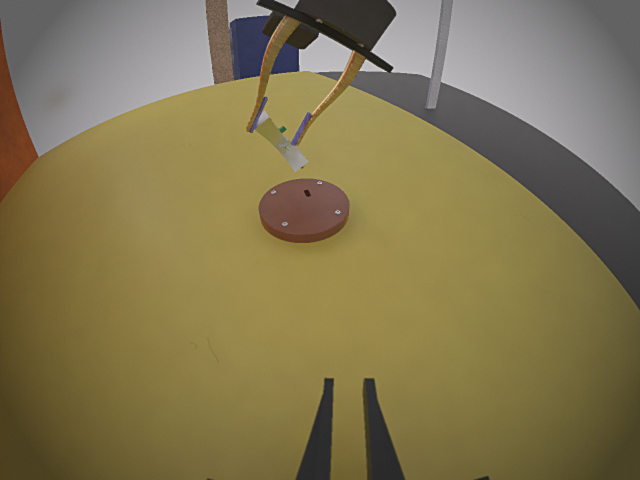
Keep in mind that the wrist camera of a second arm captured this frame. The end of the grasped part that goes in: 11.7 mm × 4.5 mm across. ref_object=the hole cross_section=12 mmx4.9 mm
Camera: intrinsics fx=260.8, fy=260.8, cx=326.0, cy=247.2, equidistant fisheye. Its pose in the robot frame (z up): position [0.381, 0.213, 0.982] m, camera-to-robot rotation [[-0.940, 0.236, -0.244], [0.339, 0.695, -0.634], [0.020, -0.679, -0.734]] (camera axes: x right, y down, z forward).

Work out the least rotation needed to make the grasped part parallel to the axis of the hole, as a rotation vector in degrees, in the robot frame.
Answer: [-6, -34, 0]
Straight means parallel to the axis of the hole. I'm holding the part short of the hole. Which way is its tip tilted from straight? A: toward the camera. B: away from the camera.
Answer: B
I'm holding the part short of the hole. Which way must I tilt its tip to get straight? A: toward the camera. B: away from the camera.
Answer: A
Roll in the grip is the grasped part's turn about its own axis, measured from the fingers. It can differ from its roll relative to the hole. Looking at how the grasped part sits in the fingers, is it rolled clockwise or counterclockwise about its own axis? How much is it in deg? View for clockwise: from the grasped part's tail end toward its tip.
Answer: Hard to tell from this view: somewhere between 27 deg clockwise and 6 deg counterclockwise. I'd look again from closer, or from another side.
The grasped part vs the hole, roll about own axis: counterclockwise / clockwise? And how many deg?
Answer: Hard to tell from this view: probably between 25 deg clockwise and 8 deg counterclockwise. I'd look again from closer, or from another side.
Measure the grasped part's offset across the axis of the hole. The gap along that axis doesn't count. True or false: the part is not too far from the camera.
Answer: False
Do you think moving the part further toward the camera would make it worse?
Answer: No
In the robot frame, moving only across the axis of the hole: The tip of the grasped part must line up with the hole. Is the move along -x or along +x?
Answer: -x
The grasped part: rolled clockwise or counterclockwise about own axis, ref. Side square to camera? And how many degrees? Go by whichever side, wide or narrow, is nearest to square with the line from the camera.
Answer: Hard to tell from this view: somewhere between 25 deg clockwise and 8 deg counterclockwise. I'd look again from closer, or from another side.
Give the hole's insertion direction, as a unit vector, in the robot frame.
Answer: [0.00, 0.00, -1.00]
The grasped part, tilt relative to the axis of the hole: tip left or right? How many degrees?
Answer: right, 35 deg
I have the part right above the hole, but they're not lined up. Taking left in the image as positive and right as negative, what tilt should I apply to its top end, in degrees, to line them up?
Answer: -35°
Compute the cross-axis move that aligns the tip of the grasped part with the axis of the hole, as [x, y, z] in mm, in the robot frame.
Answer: [-2.8, 4.3, 0.0]
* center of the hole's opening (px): (307, 193)
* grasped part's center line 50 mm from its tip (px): (265, 124)
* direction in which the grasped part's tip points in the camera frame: [0.55, 0.50, 0.68]
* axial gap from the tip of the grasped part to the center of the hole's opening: 28.3 mm
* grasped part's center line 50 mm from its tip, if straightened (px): (300, 111)
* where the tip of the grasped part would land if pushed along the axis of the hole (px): (303, 191)
